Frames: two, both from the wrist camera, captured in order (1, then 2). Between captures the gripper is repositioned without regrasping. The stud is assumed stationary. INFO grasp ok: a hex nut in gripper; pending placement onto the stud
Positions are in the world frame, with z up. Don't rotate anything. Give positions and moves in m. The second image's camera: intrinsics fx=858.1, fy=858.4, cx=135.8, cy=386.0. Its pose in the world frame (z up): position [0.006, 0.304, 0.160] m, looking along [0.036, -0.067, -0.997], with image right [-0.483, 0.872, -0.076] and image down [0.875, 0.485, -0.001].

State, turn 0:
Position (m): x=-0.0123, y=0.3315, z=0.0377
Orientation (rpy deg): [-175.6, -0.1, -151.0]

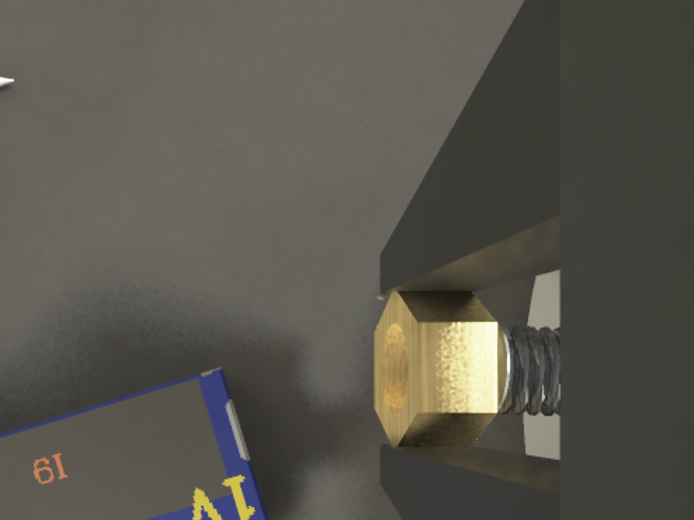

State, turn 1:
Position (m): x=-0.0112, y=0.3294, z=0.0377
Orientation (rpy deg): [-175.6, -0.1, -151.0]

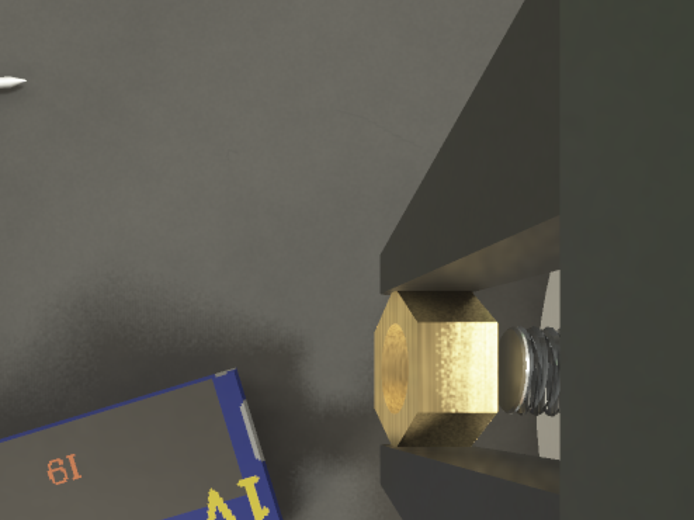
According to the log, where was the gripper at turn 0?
x=-0.0123, y=0.3315, z=0.0377

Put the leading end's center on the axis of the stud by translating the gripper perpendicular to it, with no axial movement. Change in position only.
x=0.0000, y=0.0000, z=0.0017

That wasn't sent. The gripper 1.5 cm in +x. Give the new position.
x=0.0038, y=0.3294, z=0.0377
